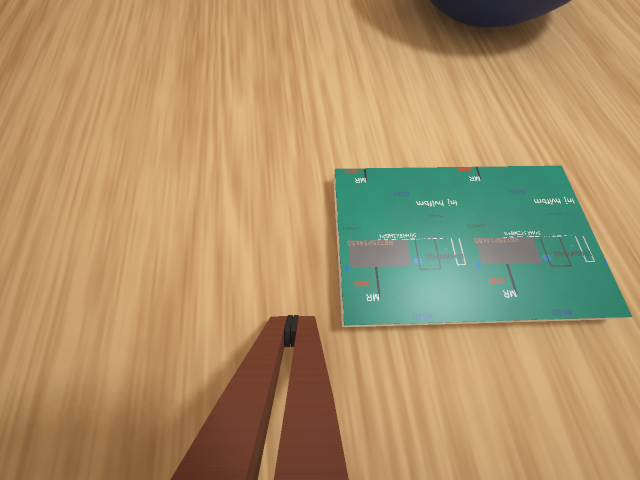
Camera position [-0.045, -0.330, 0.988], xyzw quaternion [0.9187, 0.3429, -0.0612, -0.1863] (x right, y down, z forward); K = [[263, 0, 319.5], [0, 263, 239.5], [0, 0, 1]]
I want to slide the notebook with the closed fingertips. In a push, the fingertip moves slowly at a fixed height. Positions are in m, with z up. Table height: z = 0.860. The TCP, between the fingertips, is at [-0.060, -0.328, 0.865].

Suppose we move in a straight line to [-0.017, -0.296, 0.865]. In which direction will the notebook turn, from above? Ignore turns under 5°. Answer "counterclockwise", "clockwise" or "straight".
counterclockwise

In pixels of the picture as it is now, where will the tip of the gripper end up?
[412, 333]

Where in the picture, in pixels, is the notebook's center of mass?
[461, 239]
